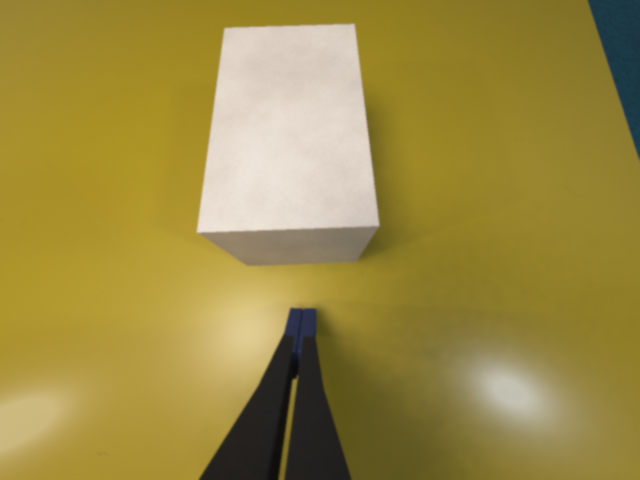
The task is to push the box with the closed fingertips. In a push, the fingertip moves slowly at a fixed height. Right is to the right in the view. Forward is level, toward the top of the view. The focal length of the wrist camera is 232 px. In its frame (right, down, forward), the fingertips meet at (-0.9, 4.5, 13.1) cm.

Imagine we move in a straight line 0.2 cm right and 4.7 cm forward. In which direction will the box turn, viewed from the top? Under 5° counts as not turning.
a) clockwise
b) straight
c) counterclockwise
b

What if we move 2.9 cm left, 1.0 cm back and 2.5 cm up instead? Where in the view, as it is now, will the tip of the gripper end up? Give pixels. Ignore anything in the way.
(234, 344)

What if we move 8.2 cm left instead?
(158, 319)
